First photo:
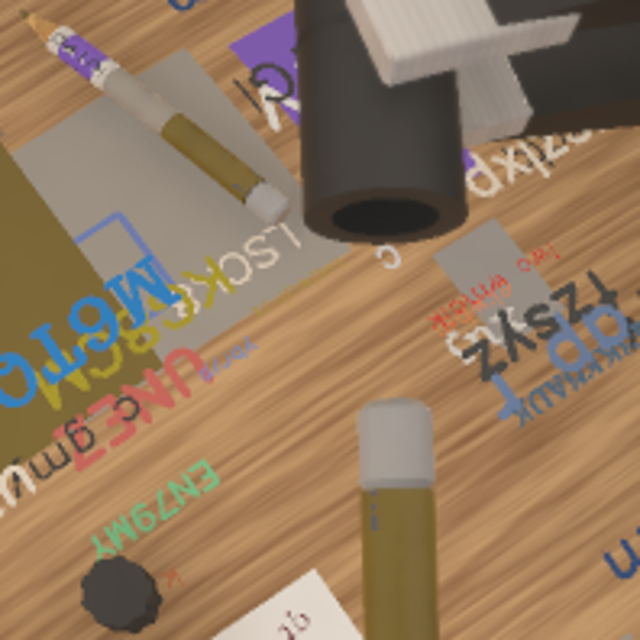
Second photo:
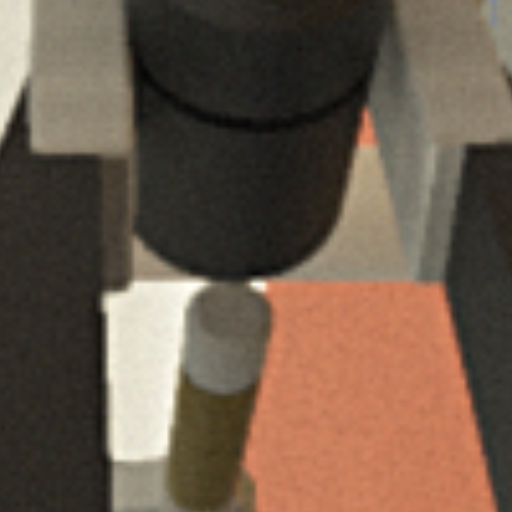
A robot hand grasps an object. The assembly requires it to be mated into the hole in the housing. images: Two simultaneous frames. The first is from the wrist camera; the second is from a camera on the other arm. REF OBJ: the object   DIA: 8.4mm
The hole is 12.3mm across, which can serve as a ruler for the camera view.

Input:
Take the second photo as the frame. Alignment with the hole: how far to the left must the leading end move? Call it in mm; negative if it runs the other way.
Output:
1.6

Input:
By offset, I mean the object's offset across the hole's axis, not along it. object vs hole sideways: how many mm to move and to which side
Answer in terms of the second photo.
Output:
1.6 mm, left

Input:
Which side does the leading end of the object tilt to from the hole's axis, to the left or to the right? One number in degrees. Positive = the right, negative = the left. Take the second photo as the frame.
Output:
0
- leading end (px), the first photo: (394, 403)
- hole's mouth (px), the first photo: (385, 217)
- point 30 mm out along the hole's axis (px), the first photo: (397, 475)
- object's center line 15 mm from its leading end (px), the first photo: (398, 537)
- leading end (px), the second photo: (230, 311)
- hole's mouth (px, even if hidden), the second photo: (231, 185)
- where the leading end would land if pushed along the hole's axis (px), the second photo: (250, 186)
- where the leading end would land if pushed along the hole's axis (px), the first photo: (385, 222)
